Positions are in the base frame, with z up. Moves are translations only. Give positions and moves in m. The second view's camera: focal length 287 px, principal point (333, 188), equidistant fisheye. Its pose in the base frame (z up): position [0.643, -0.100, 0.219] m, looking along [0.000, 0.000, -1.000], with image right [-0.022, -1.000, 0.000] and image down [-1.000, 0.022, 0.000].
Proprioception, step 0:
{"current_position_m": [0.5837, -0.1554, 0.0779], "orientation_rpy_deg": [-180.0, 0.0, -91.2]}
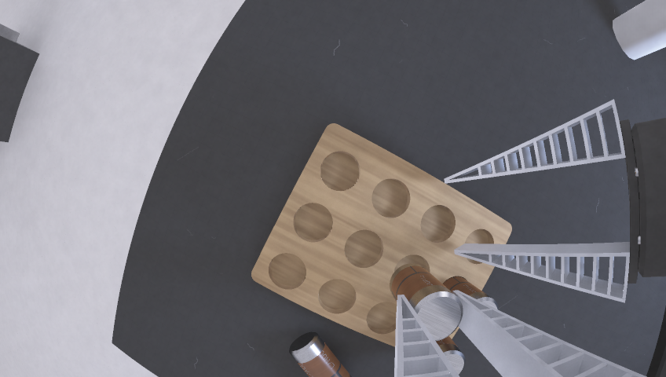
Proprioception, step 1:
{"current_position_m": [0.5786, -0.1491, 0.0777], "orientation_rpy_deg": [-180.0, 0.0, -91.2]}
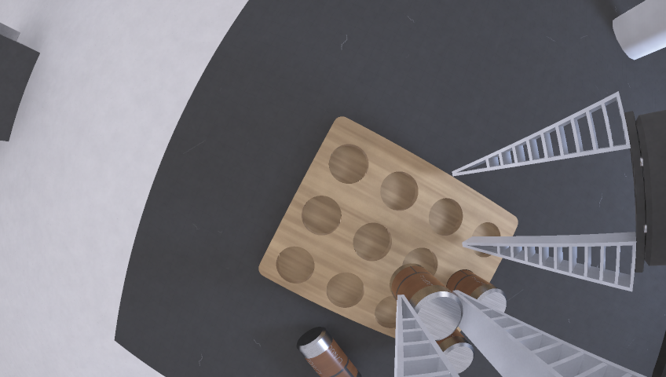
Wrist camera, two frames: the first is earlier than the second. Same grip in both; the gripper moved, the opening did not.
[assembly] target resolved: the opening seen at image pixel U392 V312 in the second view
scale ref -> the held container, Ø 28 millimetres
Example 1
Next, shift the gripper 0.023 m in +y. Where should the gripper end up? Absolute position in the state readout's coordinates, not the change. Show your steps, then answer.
Now at [0.5786, -0.1491, 0.0777]
Move by [0.0000, 0.0230, 0.0000]
x: 0.5786 + 0.0000 = 0.5786
y: -0.1491 + 0.0230 = -0.1261
z: 0.0777 + 0.0000 = 0.0777
Answer: [0.5786, -0.1261, 0.0777]
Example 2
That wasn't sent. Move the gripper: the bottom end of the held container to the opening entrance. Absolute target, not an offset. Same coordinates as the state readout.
[0.5447, -0.1440, 0.0517]
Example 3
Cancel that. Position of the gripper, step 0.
[0.5837, -0.1554, 0.0779]
